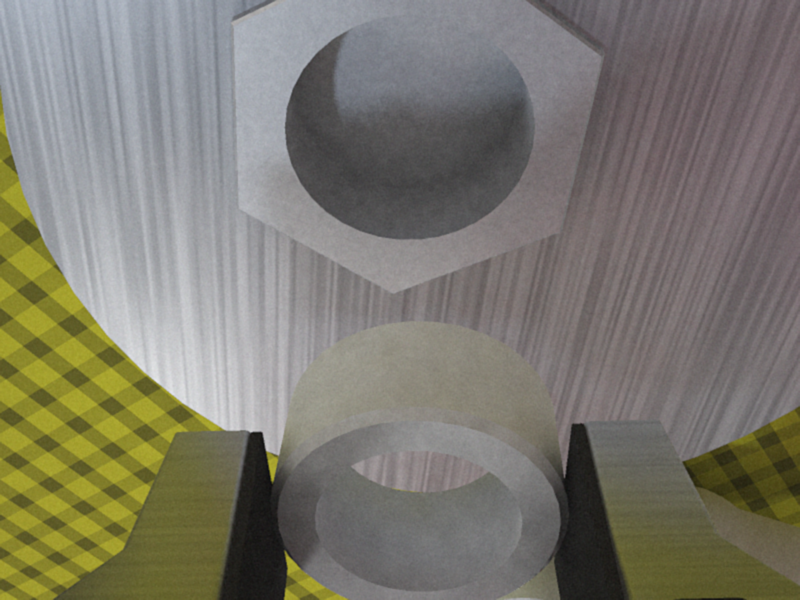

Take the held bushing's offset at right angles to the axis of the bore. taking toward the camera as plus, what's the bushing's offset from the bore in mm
-19 mm
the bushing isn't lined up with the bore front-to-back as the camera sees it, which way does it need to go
forward, toward the camera
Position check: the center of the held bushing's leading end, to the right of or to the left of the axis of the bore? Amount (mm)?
0 mm
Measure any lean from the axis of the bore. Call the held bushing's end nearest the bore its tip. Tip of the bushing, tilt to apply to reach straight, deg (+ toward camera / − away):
4°
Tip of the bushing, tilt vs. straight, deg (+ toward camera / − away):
-4°
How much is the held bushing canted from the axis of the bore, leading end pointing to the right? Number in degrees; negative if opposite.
3
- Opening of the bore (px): (409, 137)
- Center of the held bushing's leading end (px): (421, 428)
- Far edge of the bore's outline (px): (413, 239)
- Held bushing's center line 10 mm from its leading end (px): (419, 494)
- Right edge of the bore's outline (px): (534, 132)
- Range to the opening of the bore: 11.8 cm
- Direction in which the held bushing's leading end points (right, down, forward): [0.04, -0.57, 0.82]
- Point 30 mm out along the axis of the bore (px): (413, 274)
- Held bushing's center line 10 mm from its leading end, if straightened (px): (423, 498)
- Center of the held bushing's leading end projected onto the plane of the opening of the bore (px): (415, 252)
